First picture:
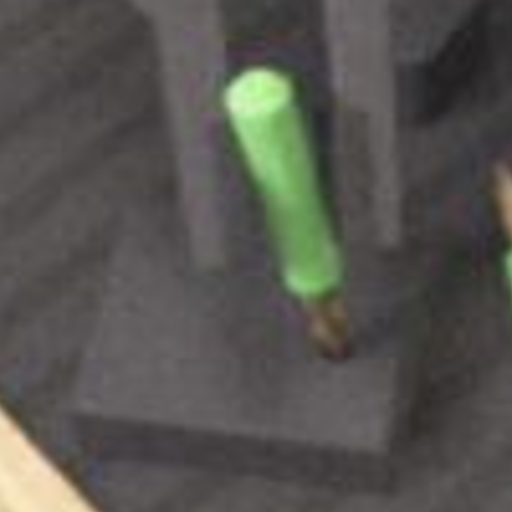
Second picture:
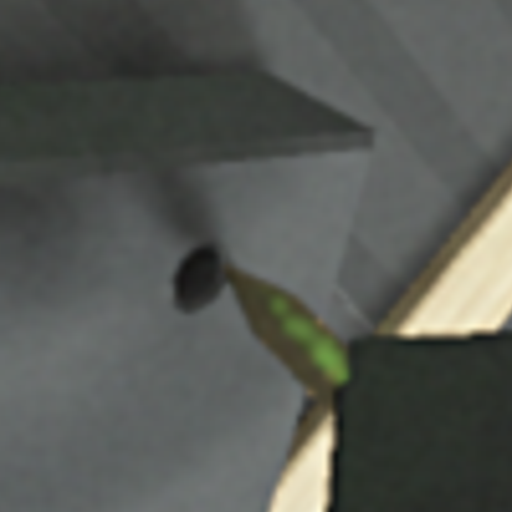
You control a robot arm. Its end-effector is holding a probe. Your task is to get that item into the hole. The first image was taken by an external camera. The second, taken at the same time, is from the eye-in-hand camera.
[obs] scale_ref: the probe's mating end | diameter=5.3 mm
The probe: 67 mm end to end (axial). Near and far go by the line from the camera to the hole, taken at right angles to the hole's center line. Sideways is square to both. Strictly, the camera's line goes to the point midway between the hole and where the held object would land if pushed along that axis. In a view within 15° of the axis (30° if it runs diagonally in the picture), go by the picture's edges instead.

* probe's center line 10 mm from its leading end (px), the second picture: (288,329)
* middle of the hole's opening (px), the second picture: (201,277)
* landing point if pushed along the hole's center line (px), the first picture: (340,357)
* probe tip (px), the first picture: (340,357)
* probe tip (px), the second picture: (225,266)
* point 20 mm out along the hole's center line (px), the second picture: (355,375)
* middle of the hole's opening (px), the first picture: (338,345)
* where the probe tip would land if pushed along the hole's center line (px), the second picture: (223,265)

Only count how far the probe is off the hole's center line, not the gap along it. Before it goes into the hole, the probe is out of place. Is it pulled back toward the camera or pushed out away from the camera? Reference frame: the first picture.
Pulled back

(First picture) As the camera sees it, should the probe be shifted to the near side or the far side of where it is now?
the far side
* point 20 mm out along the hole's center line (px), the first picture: (330,280)

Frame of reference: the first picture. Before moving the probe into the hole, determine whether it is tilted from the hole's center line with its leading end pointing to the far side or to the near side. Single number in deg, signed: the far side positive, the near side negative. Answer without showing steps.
-7

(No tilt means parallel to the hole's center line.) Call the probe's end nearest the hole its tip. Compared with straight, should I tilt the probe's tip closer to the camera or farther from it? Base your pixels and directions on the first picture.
Farther from the camera.
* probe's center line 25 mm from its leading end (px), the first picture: (311,264)
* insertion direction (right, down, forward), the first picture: [0.00, 0.55, 0.83]
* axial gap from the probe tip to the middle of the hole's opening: 0.2 mm

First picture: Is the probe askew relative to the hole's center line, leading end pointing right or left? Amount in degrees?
7° right
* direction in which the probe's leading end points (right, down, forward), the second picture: [-0.64, -0.56, 0.53]
